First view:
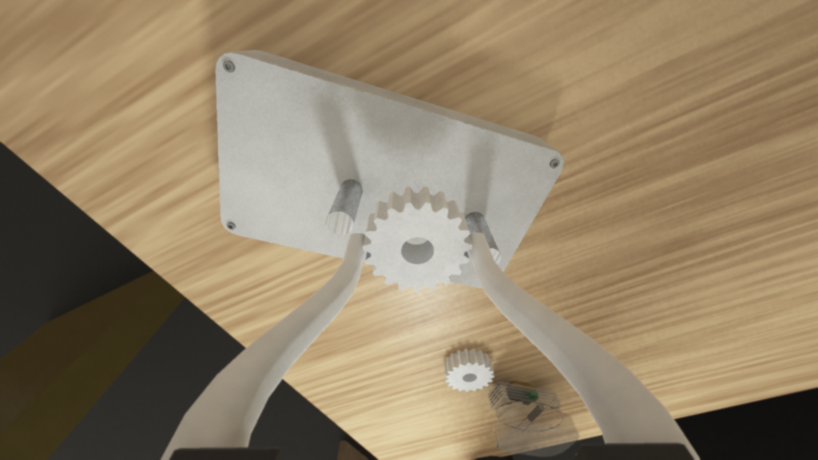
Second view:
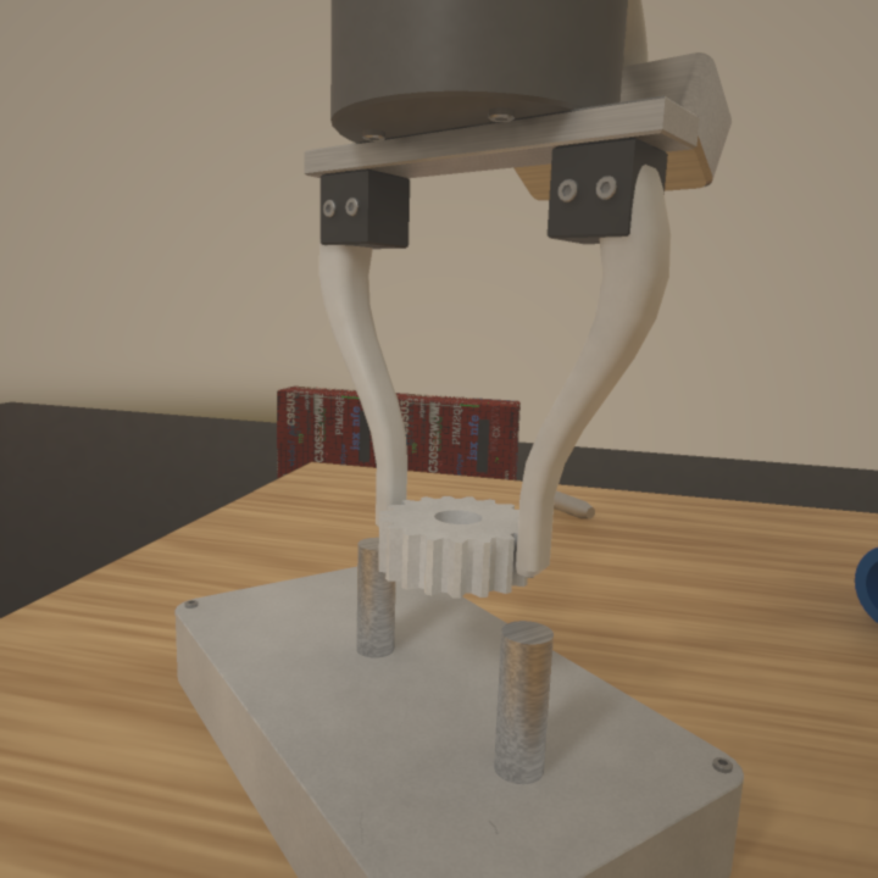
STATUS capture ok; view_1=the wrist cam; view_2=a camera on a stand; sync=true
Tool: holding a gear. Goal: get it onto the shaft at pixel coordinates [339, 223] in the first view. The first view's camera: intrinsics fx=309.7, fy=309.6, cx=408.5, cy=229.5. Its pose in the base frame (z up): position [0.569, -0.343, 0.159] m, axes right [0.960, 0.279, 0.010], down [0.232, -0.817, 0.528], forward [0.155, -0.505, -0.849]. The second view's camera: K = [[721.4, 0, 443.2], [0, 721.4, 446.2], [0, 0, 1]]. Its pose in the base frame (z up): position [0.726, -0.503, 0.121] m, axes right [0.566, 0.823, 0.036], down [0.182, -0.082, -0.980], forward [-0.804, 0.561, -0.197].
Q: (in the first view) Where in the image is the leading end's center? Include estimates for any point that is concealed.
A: [416, 231]
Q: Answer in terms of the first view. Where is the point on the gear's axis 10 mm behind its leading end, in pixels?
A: [417, 246]
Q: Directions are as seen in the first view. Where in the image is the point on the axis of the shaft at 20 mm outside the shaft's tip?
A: [328, 254]
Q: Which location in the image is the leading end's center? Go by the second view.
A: [456, 566]
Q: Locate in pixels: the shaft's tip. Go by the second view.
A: [377, 543]
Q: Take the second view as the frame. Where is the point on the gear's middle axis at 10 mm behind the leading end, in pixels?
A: [458, 527]
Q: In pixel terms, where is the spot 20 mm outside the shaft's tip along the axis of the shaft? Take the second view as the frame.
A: [378, 473]
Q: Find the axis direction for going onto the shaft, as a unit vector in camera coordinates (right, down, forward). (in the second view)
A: [-0.04, 0.98, 0.20]
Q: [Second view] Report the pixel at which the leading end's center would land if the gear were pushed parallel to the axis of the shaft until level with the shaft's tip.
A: [456, 574]
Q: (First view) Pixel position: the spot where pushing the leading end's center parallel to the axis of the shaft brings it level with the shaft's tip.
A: [416, 229]
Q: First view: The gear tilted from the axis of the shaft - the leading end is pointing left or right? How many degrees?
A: 0 deg
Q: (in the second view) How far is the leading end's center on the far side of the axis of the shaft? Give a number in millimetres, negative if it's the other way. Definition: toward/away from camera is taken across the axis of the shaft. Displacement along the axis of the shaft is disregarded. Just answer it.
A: -22
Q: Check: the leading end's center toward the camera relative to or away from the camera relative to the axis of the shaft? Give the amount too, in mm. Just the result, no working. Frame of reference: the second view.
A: toward, 22 mm
